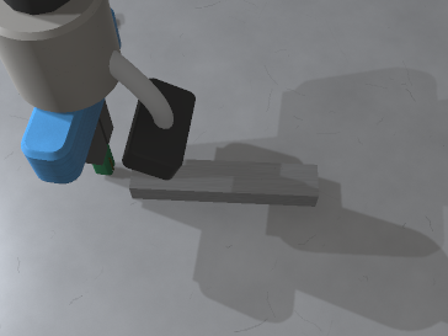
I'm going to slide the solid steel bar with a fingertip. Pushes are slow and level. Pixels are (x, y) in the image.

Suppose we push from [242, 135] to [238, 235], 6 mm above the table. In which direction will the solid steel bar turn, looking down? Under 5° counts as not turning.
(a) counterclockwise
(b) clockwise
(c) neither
b
